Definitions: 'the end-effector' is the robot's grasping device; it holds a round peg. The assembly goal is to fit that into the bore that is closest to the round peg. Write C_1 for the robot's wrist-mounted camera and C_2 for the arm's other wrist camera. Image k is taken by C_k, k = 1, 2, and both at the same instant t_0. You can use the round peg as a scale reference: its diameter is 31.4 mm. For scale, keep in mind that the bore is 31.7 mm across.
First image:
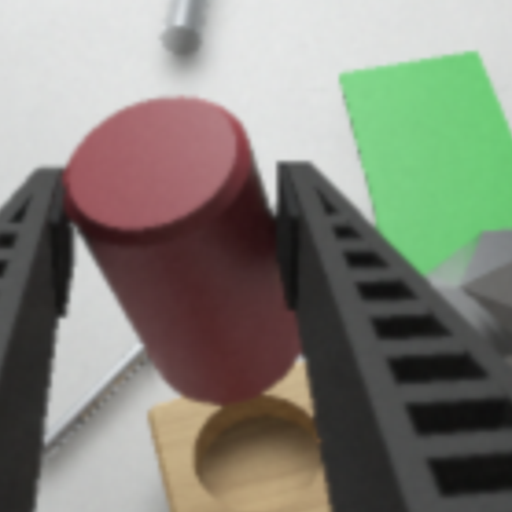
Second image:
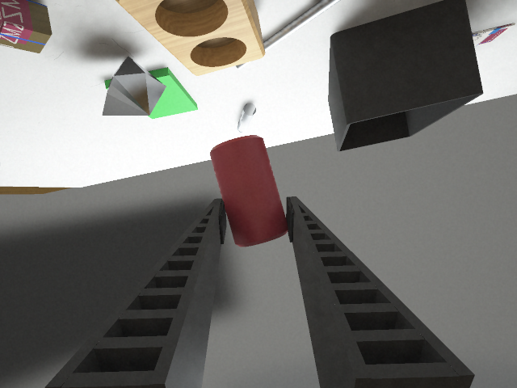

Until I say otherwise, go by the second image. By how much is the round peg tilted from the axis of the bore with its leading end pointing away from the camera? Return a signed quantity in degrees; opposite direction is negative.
0
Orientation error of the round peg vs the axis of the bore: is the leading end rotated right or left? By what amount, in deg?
Left, 5°
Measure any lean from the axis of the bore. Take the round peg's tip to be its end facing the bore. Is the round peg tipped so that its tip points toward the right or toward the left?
Its tip points toward the left.
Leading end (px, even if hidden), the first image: (230, 340)
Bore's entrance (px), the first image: (257, 451)
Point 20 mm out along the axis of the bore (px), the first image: (248, 415)
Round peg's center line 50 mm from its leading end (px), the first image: (161, 183)
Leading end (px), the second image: (235, 143)
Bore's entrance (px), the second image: (218, 53)
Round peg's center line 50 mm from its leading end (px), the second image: (259, 228)
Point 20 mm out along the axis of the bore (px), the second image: (225, 88)
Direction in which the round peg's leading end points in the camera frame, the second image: [-0.27, -0.96, 0.00]
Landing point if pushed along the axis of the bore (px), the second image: (219, 54)
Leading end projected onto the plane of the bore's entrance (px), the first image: (257, 447)
